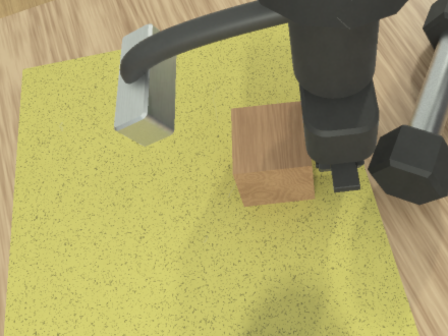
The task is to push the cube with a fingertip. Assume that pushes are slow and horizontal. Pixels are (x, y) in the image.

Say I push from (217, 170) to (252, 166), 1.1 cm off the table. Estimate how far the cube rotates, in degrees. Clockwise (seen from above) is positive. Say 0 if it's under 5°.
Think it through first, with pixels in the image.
In the image, it goes mostly right.
The center of mass is at (273, 154). Projected to the push's height, it's at (275, 163).
The push's line passes through the center of mass.
Pushing right, through the center of mass, slides it with almost no turn.
Answer: 0
